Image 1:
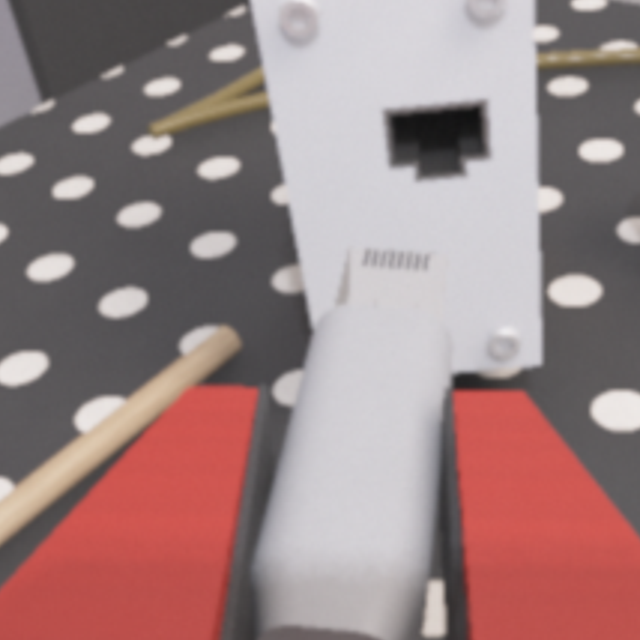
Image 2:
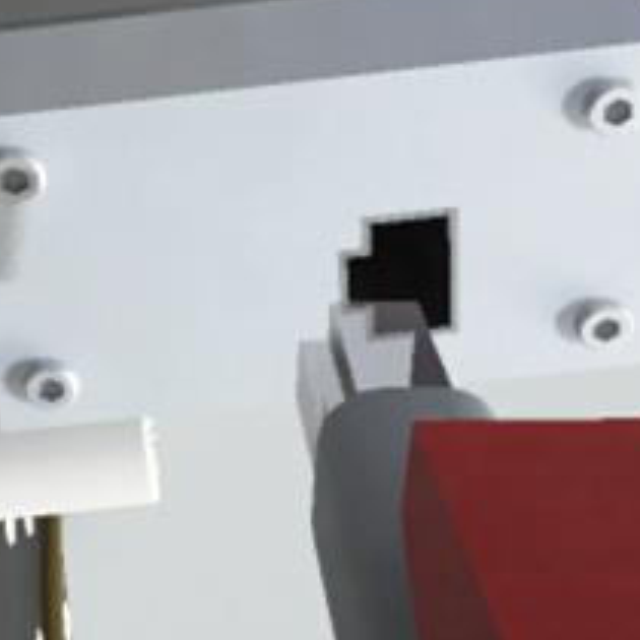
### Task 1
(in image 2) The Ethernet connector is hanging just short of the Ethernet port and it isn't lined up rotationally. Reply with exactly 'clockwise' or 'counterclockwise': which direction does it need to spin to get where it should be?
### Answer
counterclockwise

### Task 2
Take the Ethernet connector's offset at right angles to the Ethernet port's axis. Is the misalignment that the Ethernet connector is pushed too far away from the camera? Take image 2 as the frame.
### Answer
No

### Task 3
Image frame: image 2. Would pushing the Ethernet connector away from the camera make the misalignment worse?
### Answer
No

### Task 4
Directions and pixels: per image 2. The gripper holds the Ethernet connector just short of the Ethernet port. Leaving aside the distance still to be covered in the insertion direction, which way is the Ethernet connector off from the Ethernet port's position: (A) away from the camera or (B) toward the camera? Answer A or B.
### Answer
B

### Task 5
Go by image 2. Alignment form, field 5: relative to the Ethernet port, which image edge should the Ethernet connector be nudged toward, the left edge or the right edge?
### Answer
Right edge

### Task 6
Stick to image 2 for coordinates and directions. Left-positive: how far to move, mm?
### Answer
-5.7 mm

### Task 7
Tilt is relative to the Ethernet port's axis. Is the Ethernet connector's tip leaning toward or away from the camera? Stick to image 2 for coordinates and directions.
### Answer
It's leaning away from the camera.

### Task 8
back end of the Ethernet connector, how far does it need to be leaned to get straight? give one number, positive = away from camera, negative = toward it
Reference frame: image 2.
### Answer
+6°

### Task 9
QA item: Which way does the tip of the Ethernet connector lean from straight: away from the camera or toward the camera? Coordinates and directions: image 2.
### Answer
The tip leans 6° away from the camera.
